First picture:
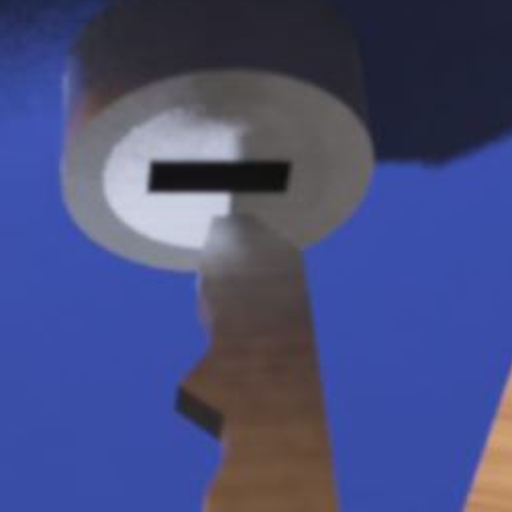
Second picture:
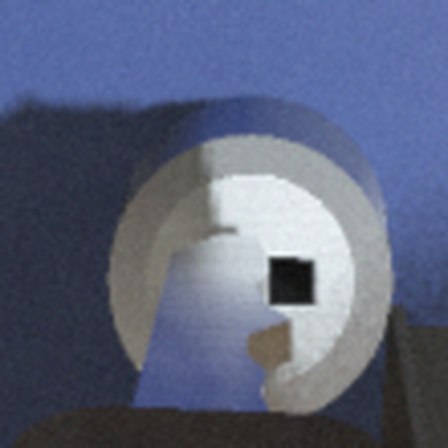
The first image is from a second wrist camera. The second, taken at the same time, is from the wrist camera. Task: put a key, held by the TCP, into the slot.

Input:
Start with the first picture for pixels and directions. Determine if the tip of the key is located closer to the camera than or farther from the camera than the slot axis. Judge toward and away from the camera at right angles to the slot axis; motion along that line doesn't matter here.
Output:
farther
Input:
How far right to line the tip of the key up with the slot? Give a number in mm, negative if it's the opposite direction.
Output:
-1
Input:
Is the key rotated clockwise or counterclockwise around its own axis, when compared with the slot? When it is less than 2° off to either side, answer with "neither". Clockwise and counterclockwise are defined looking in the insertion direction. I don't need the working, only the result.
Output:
neither
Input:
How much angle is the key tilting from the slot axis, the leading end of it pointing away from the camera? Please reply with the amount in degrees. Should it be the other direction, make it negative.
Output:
1
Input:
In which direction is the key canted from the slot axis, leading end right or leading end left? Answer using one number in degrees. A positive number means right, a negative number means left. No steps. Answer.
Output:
-2
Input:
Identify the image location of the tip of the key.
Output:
(230, 227)
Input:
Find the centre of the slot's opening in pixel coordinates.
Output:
(219, 176)
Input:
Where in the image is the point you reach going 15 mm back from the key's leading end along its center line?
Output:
(253, 450)
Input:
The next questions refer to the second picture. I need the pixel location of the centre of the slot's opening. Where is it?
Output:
(250, 280)
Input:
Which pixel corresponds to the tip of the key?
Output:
(237, 254)
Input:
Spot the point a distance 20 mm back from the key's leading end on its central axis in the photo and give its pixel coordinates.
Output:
(211, 413)
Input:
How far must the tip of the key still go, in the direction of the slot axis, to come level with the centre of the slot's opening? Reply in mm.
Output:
2 mm
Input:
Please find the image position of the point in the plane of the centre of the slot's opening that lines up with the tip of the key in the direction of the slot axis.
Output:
(238, 242)
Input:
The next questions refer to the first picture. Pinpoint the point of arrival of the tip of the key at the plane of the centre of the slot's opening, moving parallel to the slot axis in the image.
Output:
(229, 202)
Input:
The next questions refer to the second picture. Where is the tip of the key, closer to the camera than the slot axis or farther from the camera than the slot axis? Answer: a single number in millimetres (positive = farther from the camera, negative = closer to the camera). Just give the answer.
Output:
-2
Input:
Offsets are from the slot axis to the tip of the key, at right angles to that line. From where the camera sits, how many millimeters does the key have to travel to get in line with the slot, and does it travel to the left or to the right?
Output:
1 mm, to the right
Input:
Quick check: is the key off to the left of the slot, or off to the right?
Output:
It's off to the left.
